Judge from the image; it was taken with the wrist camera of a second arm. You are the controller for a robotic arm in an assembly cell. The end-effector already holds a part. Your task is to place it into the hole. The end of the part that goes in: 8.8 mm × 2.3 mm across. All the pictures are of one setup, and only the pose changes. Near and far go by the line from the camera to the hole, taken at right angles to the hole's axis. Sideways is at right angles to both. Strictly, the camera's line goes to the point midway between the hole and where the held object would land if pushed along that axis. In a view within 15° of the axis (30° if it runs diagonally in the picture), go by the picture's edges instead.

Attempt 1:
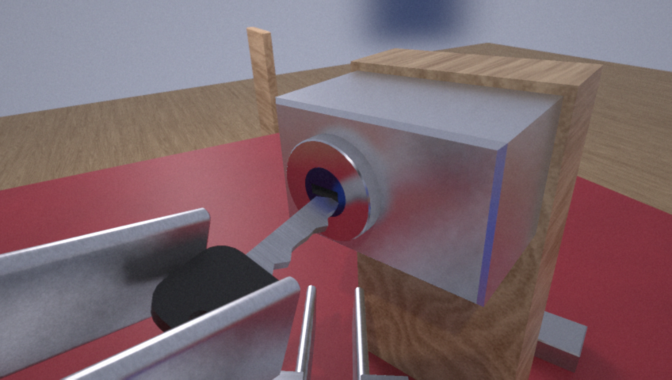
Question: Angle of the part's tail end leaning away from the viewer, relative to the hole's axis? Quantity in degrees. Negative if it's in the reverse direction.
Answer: -9
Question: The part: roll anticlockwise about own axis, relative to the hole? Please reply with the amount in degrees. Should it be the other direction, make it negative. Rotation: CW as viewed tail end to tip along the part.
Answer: -26
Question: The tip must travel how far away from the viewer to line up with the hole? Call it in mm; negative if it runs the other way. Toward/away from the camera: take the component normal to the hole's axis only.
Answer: 1
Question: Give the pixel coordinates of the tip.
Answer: (333, 203)
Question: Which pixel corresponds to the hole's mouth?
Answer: (324, 192)
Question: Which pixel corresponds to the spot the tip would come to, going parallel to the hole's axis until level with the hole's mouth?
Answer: (334, 202)
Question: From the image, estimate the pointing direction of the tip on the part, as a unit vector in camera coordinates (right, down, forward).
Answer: [0.48, -0.42, 0.77]

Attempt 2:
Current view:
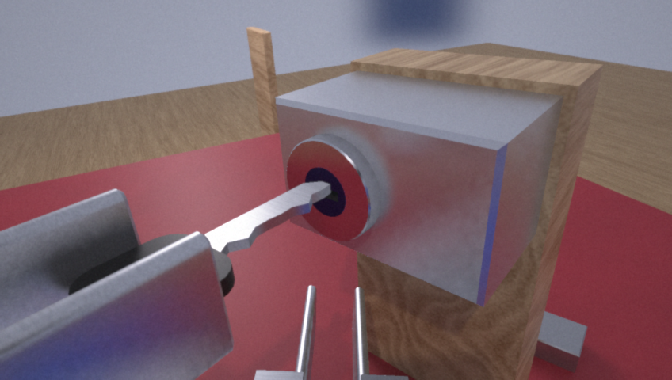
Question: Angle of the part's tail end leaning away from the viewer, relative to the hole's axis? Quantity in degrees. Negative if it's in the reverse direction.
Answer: 0
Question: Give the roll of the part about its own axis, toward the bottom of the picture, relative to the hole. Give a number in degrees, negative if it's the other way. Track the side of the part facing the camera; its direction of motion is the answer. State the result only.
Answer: -2
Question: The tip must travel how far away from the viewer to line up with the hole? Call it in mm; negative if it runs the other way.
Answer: 13
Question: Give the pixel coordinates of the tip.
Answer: (326, 187)
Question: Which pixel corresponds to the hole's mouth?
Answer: (324, 192)
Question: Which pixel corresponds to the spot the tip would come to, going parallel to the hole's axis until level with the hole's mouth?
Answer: (352, 171)
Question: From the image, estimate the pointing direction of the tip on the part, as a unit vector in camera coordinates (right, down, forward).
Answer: [0.64, -0.37, 0.67]

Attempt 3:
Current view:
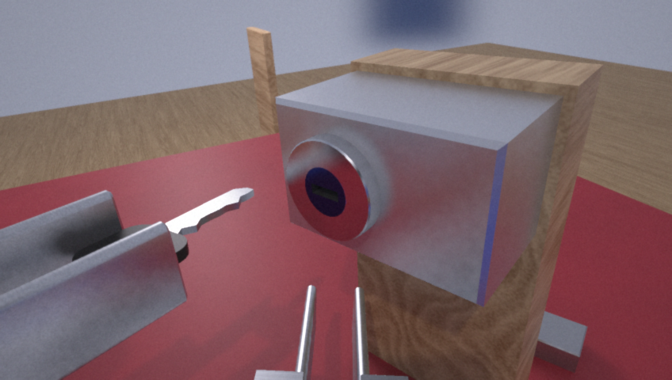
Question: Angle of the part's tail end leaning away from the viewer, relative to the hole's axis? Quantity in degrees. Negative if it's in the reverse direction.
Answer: -10
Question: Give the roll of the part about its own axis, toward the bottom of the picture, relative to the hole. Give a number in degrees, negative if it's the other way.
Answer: -1
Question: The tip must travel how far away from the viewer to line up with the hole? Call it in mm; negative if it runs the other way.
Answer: -31
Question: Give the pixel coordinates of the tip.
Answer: (250, 191)
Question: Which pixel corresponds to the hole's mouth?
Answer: (324, 192)
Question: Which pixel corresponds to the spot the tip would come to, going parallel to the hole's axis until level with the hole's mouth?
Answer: (254, 189)
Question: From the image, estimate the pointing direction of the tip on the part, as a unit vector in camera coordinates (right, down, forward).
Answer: [0.51, -0.35, 0.78]

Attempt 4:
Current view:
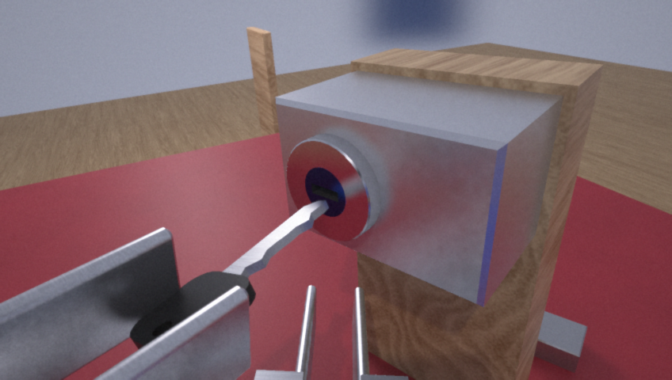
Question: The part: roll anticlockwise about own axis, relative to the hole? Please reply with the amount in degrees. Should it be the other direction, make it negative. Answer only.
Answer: 19
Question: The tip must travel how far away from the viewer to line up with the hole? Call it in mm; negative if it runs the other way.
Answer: 1
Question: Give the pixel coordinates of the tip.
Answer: (323, 204)
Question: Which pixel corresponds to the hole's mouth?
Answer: (324, 192)
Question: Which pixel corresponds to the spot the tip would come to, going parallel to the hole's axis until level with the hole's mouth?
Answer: (331, 199)
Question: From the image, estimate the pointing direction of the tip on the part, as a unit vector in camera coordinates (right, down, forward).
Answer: [0.59, -0.49, 0.64]

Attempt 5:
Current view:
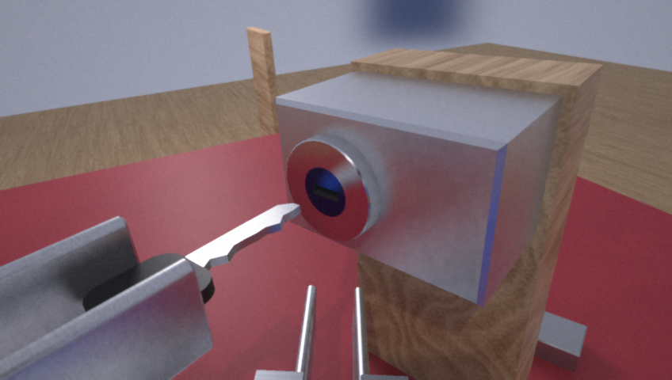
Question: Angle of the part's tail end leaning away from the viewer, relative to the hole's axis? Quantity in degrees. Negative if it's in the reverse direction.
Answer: 0
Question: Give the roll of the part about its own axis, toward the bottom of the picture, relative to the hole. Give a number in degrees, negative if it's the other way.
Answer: -4
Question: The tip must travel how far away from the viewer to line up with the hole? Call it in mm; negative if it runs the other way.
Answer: -6
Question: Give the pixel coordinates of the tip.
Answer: (297, 207)
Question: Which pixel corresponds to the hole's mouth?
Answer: (324, 192)
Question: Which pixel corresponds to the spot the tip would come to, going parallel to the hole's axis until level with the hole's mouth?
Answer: (312, 198)
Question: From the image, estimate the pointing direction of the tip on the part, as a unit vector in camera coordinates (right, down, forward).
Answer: [0.64, -0.39, 0.66]

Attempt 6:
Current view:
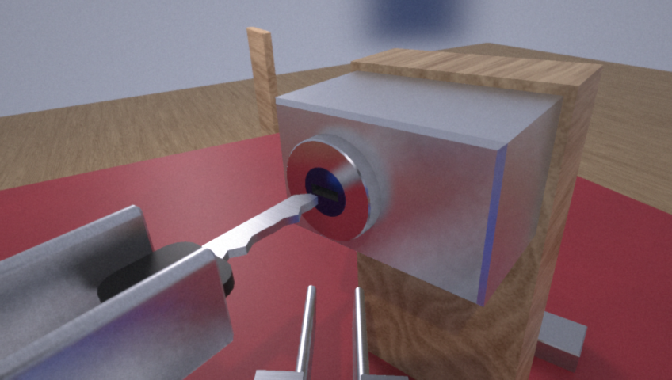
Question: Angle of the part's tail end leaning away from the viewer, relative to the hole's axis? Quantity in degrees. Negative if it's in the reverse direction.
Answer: 0
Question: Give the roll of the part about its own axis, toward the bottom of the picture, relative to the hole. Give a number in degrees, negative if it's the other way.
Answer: 0
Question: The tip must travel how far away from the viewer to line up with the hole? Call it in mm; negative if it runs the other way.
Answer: 0
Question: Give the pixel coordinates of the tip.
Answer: (314, 198)
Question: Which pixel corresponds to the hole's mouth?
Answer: (324, 192)
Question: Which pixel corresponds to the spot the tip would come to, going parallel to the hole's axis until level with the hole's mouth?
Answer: (324, 192)
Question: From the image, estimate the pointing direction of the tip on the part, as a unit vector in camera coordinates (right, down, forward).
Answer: [0.64, -0.39, 0.66]

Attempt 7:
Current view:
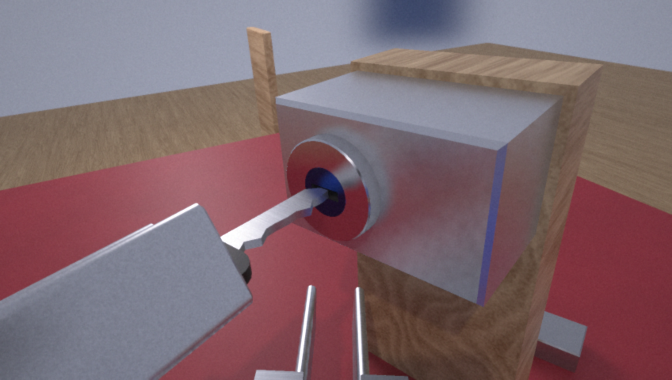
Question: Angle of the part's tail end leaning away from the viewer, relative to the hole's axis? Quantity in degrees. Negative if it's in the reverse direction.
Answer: 0
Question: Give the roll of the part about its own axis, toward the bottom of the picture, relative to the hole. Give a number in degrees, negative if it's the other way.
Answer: 0
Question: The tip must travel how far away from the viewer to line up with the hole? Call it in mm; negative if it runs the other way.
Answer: 0
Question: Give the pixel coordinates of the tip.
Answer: (324, 192)
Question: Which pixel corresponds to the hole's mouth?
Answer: (324, 192)
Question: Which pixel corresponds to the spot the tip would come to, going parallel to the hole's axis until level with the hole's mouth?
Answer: (324, 192)
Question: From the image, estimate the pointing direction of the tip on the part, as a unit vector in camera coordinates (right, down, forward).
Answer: [0.63, -0.39, 0.67]

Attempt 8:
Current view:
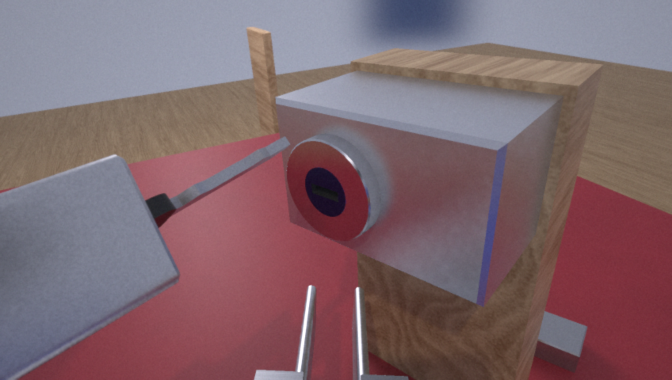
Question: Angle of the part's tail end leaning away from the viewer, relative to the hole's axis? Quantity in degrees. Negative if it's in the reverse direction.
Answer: 3
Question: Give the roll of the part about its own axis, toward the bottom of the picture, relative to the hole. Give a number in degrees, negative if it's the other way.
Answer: -37
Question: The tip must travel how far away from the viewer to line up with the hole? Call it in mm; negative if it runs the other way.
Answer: 9
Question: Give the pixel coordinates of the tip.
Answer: (285, 142)
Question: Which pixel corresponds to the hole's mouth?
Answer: (324, 192)
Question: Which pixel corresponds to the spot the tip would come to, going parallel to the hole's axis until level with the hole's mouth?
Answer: (318, 128)
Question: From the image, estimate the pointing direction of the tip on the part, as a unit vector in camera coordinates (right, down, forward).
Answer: [0.63, -0.47, 0.61]
